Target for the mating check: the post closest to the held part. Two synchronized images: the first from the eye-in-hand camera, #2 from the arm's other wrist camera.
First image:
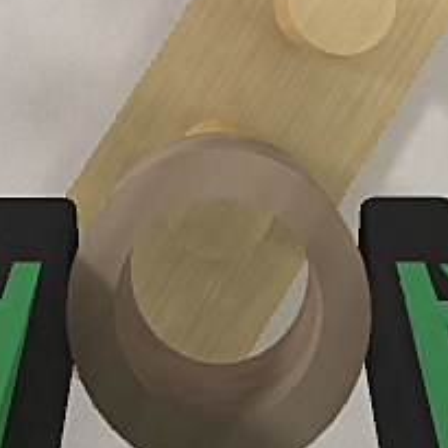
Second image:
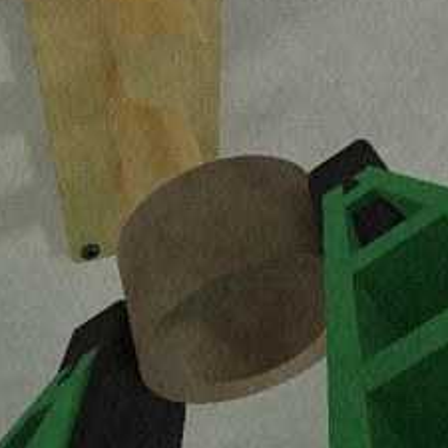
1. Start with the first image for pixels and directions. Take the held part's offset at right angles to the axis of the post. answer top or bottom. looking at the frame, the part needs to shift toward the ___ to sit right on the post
top
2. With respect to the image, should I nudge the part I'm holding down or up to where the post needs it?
up
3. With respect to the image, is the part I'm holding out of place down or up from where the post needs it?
down
